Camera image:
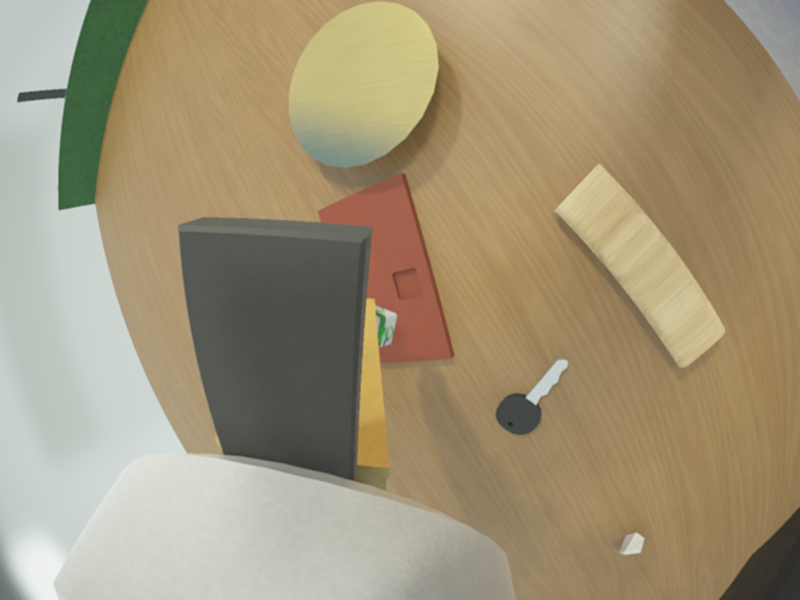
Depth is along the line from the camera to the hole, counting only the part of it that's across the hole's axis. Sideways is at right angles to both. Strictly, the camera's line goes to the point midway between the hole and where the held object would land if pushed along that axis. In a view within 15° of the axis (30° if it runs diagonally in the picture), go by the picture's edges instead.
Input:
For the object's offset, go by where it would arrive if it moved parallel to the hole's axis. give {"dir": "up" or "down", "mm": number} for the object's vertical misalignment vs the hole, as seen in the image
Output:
{"dir": "down", "mm": 13.3}
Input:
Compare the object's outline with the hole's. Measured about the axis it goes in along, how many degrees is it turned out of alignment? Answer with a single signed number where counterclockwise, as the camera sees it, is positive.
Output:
-26 degrees
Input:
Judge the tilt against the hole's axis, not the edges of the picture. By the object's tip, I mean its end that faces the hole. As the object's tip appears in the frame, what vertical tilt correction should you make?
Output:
Tip tilted up
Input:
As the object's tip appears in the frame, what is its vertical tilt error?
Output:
Tip tilted down
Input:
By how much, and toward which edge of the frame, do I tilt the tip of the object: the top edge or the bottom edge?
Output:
11° toward the top edge
